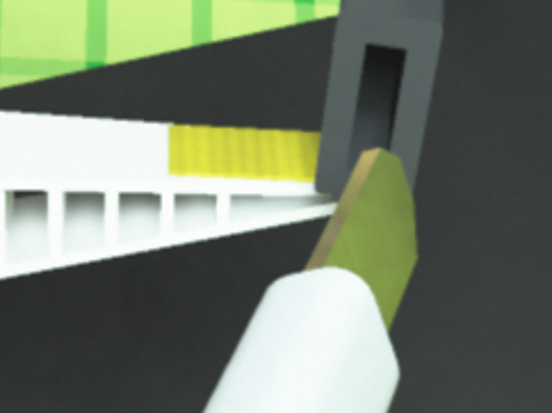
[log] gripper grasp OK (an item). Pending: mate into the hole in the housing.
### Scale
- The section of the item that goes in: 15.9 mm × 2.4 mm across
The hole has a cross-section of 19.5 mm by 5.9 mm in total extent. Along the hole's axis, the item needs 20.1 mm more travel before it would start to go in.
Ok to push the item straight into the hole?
No. Swing the item's back end 9 deg right, pivoting on its tip. Turn it 27 deg clockwise, as seen from its back end. Shift the item 4.4 mm left. Then guide it straight in.
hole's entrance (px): (375,111)
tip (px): (402,179)
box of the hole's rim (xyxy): [345, 42, 407, 176]
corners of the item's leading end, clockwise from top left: (391,159), (399,157), (413,199), (405,201)
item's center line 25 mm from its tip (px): (363,266)
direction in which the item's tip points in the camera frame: [0.24, -0.63, 0.74]
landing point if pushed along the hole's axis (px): (406,113)
